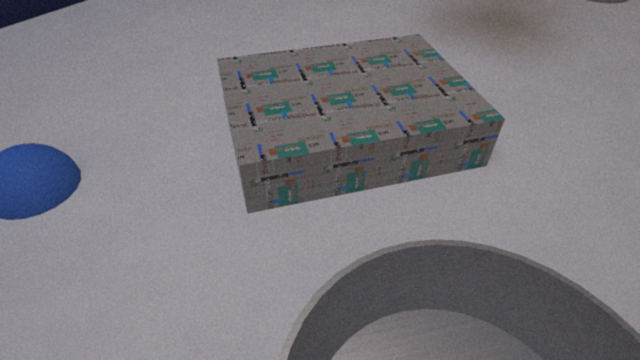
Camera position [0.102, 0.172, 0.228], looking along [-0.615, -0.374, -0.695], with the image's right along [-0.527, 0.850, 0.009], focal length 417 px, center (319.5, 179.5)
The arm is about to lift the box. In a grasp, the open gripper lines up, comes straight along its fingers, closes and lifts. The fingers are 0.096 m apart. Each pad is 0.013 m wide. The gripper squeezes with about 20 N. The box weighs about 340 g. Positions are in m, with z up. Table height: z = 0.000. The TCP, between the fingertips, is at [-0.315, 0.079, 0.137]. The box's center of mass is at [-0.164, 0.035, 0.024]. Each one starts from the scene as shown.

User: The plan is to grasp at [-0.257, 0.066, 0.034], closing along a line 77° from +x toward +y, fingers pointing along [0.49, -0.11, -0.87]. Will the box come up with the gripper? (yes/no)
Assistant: no

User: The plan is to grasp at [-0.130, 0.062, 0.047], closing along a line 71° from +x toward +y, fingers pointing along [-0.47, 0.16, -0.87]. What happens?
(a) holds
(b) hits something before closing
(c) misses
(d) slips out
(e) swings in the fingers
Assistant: b
